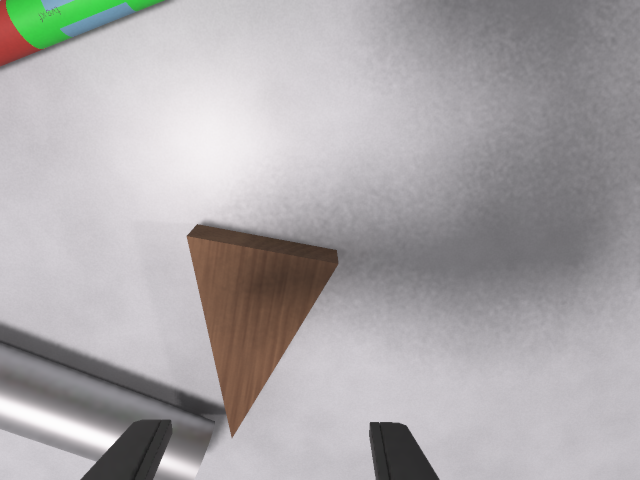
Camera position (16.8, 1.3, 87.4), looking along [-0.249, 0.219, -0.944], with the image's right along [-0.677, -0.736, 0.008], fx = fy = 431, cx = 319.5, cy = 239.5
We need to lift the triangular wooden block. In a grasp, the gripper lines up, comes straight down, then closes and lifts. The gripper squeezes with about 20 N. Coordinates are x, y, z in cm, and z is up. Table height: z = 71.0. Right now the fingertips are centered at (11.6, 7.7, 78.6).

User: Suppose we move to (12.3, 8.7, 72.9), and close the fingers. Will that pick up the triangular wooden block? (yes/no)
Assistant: no

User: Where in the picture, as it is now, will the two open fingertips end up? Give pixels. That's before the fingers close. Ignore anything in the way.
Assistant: (189, 318) and (321, 320)

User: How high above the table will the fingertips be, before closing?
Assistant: 1.9 cm

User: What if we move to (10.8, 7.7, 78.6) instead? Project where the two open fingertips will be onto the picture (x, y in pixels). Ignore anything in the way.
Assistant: (198, 444) and (390, 446)

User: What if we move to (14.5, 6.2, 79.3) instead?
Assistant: (107, 335) and (340, 338)

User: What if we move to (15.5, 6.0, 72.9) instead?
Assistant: (172, 214) and (315, 217)

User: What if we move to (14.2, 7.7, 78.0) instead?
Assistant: (103, 348) and (301, 351)

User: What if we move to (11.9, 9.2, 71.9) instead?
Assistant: (195, 320) and (318, 322)
